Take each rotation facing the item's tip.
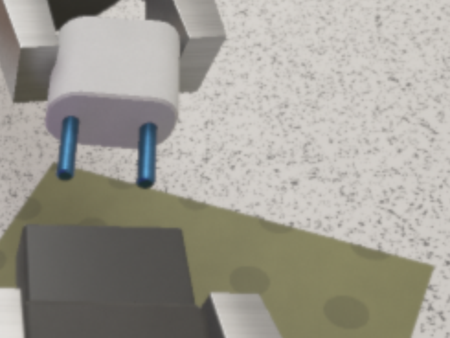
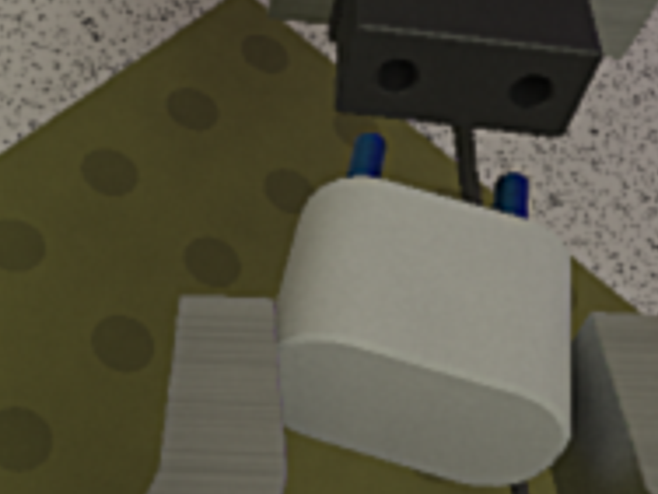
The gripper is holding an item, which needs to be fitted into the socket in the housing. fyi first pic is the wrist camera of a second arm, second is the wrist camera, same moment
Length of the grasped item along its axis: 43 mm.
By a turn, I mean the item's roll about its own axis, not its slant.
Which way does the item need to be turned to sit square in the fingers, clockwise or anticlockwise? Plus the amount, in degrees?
4.4° clockwise

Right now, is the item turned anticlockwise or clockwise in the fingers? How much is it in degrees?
4.4° anticlockwise
